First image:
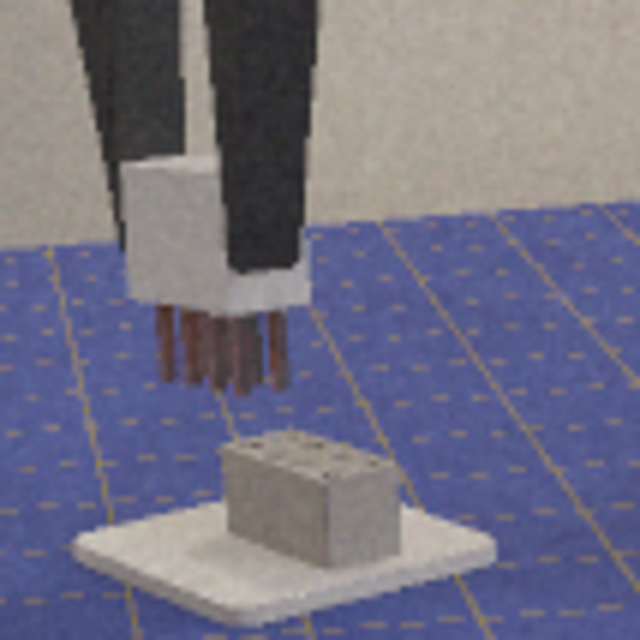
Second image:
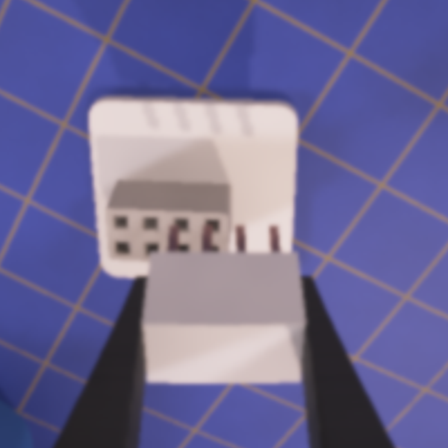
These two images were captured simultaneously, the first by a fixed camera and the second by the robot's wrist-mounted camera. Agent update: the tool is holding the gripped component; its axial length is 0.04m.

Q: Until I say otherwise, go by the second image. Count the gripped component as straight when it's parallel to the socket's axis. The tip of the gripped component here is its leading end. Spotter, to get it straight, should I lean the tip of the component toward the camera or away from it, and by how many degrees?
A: Away from the camera, 3°
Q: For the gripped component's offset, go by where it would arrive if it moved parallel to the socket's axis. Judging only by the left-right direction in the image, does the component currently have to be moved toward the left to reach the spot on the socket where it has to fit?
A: Yes
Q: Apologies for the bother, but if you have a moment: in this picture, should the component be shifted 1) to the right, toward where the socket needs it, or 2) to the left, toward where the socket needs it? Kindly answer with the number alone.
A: 2
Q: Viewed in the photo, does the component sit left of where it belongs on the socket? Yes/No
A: No
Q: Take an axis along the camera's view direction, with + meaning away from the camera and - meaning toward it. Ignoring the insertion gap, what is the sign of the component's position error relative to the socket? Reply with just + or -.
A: -
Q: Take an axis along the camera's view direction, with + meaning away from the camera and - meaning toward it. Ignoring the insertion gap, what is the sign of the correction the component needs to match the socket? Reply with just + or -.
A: +
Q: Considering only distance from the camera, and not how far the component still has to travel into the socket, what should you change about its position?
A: Move it farther from the camera
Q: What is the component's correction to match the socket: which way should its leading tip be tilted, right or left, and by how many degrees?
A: Right, 5 degrees
